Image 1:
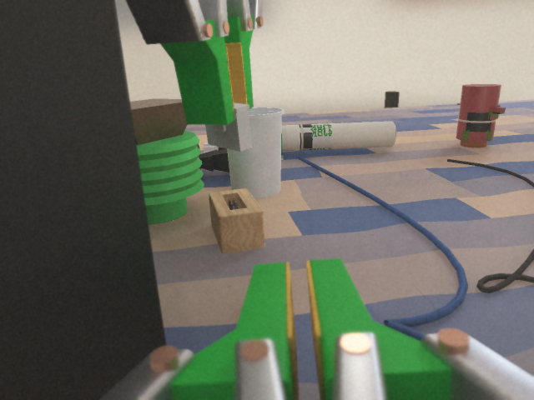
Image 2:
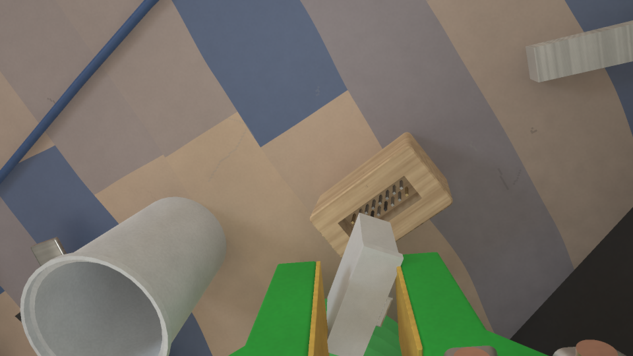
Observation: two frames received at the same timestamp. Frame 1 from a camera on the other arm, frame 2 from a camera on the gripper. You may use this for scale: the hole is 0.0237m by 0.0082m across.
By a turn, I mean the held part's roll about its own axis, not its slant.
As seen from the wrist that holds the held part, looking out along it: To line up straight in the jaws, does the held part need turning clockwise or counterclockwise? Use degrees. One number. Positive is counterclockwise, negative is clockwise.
+24
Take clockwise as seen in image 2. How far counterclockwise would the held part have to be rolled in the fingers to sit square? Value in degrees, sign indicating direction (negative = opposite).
+24
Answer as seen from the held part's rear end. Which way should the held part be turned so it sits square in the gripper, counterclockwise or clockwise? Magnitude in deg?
Counterclockwise, 24 degrees
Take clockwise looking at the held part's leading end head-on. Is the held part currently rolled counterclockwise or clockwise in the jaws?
Counterclockwise
